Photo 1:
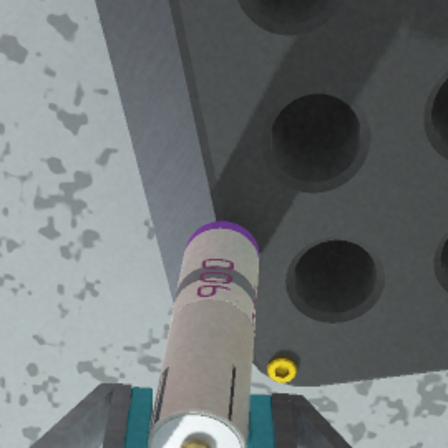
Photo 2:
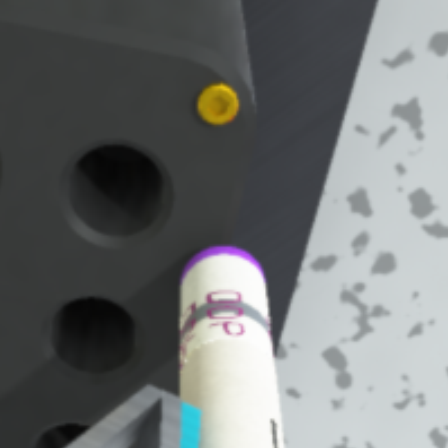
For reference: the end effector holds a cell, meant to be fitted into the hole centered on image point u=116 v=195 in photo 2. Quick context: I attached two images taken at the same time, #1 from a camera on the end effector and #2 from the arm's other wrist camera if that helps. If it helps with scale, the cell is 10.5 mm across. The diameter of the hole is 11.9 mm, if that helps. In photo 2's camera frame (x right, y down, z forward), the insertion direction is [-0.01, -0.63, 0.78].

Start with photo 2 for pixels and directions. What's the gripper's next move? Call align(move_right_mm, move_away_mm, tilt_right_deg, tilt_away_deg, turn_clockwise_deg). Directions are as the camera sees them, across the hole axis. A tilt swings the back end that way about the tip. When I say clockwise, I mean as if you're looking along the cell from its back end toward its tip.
align(-13.4, -10.2, 0, 0, 0)
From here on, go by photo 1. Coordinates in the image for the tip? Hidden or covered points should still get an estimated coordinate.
(222, 254)
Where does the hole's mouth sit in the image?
(335, 281)
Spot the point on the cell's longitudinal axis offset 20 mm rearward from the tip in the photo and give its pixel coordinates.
(212, 329)
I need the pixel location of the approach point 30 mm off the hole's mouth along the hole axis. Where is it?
(343, 404)
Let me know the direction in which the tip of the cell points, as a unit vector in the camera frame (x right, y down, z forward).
[0.11, -0.61, 0.78]
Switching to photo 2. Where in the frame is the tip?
(222, 282)
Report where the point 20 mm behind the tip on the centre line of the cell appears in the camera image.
(227, 371)
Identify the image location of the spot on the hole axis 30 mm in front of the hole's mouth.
(100, 325)
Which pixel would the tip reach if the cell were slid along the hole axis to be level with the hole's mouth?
(222, 274)
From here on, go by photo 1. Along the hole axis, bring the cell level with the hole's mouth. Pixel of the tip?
(223, 247)
